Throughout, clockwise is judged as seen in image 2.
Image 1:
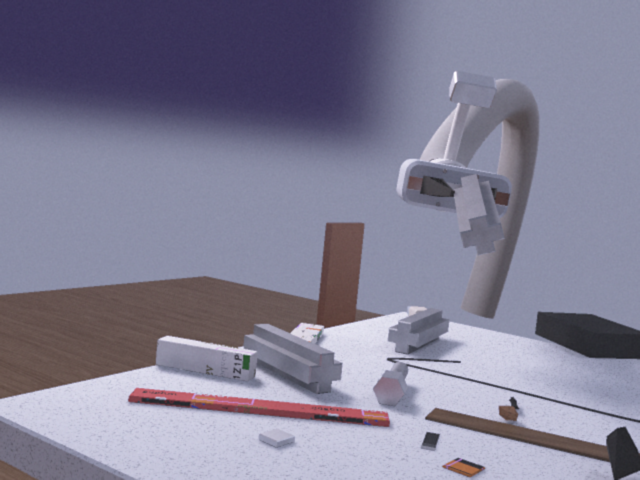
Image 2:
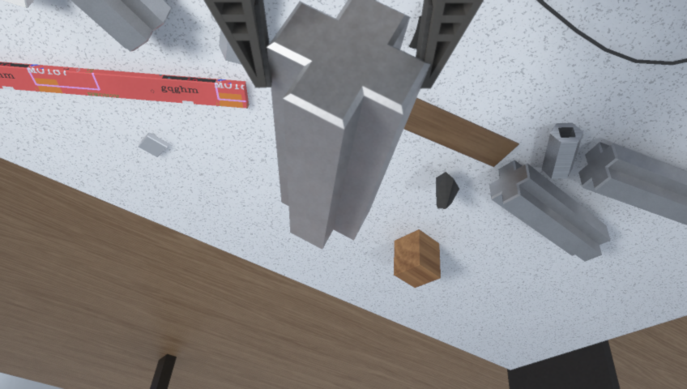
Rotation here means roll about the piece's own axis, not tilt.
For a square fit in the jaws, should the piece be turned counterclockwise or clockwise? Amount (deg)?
counterclockwise, 27 degrees
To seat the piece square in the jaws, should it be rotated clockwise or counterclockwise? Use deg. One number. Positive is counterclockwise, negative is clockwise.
27
